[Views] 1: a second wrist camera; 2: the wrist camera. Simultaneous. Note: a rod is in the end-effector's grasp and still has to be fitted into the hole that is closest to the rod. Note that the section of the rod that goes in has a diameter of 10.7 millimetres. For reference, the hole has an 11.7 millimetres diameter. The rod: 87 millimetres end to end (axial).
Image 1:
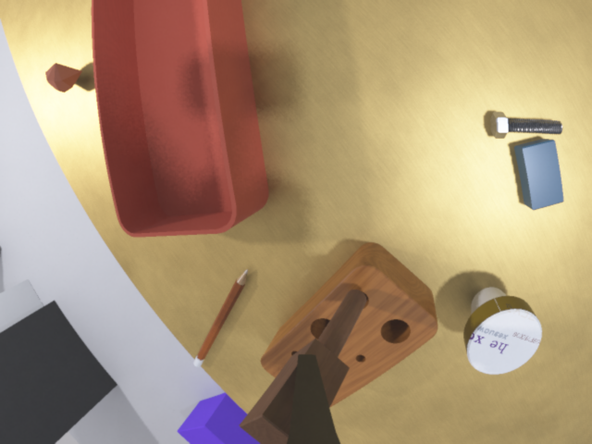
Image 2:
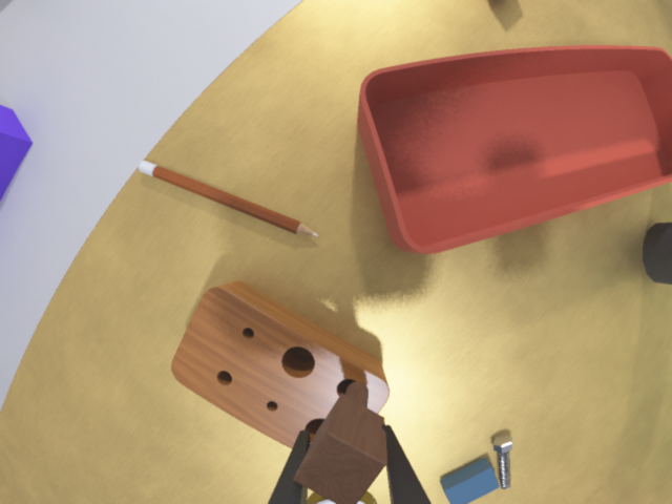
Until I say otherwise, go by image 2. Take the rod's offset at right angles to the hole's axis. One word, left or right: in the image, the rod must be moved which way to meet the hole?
left
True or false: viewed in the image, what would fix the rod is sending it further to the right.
False
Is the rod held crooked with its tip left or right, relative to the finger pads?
Right
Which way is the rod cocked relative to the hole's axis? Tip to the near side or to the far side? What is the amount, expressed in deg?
9 deg to the far side
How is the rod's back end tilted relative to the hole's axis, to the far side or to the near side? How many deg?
9 deg to the near side
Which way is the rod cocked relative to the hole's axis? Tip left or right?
Right
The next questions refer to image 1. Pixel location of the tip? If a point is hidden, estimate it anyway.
(357, 297)
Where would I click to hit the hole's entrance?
(357, 300)
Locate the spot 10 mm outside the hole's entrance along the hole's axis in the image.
(355, 310)
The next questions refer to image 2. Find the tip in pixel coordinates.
(357, 391)
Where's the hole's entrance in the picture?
(348, 389)
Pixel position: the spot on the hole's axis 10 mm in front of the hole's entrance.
(348, 397)
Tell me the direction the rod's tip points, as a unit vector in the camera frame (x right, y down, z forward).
[0.11, 0.12, 0.99]
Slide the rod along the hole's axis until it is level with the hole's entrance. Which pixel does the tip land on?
(357, 388)
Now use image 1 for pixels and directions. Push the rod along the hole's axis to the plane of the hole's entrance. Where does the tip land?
(358, 292)
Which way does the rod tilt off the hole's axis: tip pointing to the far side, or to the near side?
Near side
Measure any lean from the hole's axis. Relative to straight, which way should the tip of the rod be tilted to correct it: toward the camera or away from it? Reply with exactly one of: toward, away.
away
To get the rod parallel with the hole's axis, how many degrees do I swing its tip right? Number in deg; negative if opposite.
-8
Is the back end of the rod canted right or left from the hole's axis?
Left
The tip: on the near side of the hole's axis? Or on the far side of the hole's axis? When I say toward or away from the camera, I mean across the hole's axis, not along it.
Near side
